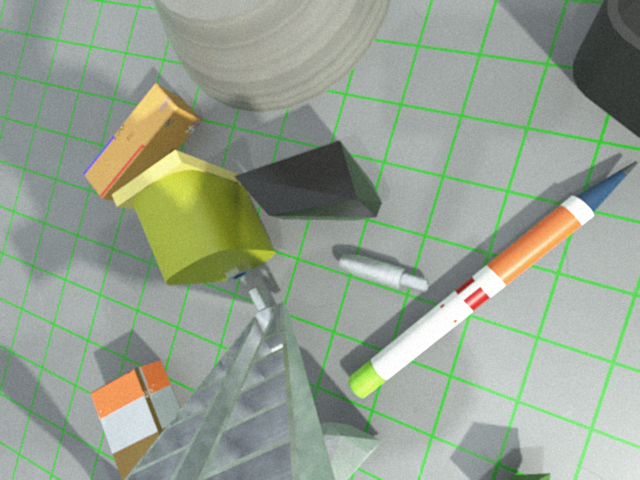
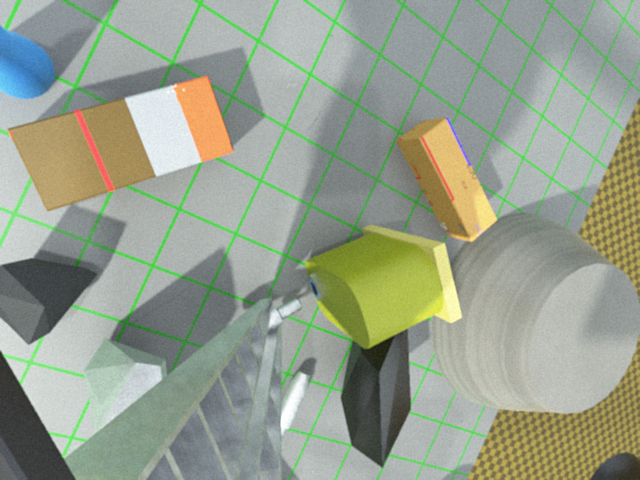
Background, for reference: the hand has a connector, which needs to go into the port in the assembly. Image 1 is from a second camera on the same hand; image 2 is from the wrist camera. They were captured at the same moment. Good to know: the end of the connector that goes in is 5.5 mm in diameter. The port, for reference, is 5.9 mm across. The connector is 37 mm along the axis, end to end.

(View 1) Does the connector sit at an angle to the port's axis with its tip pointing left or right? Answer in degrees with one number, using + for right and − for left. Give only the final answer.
-1
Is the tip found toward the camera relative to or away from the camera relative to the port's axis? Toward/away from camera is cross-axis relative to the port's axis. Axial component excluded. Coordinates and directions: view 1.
toward
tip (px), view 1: (253, 288)
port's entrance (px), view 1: (239, 275)
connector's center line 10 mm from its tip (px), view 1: (263, 309)
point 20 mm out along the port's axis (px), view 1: (259, 317)
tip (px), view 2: (299, 302)
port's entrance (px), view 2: (314, 288)
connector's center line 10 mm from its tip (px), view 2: (279, 314)
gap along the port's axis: 0.79 cm
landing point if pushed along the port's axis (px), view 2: (316, 295)
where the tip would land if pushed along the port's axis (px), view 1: (246, 271)
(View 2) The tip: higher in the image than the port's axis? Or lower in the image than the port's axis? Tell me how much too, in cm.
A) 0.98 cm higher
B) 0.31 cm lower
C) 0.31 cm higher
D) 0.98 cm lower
B
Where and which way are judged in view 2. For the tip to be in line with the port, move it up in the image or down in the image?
up
